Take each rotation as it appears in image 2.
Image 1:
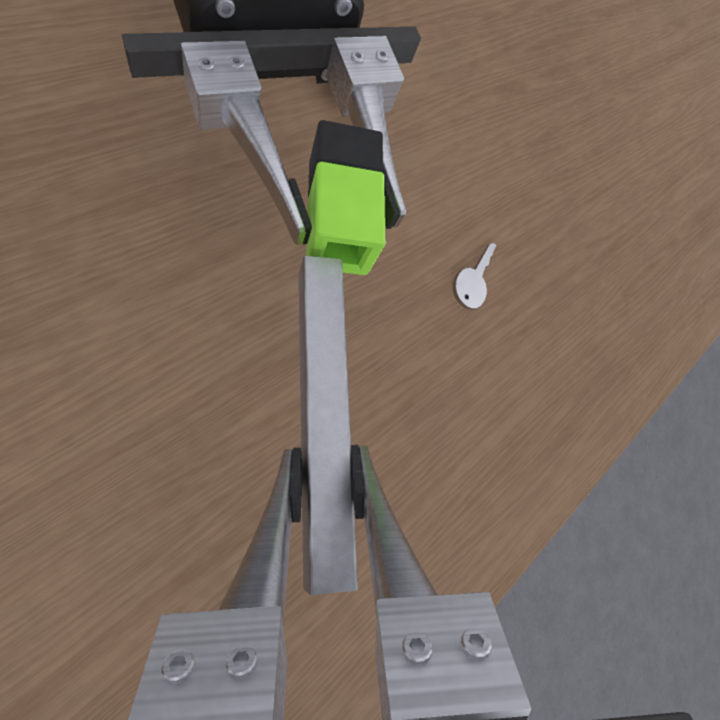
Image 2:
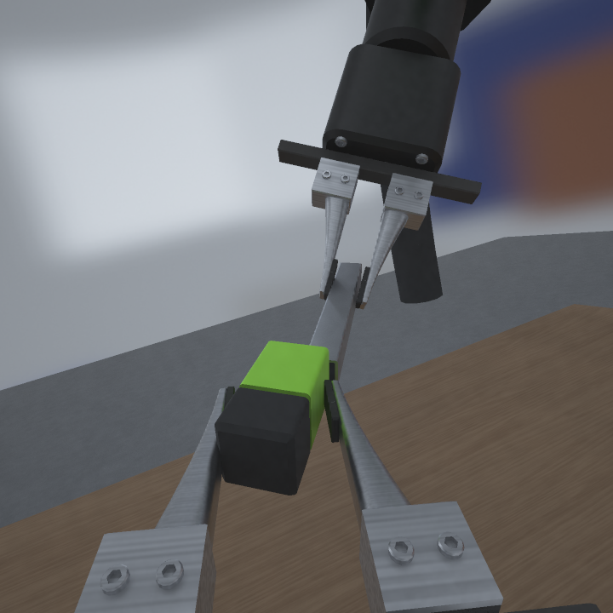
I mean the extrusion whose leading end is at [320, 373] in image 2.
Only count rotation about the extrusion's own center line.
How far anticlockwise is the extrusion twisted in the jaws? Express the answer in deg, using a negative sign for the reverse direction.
12

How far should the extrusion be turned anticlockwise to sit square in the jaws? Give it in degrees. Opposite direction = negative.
-12

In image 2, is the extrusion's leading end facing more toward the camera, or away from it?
toward
